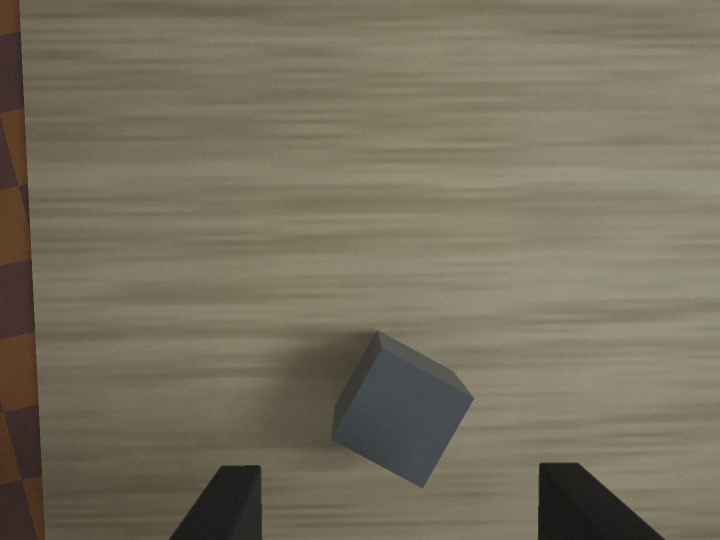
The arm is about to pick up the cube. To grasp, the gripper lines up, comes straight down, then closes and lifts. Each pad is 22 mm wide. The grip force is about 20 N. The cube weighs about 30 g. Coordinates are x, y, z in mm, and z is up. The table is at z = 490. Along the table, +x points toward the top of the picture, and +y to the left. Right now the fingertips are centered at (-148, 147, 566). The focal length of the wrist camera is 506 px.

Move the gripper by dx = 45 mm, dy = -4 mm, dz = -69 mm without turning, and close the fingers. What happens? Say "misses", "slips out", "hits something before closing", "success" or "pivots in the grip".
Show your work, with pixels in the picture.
Open fingertips: (308, 283) and (481, 283)
Their height above the table: 7 mm
Way in: clear.
Between the pads: nothing. They close 6 mm to the side of it.
Answer: misses
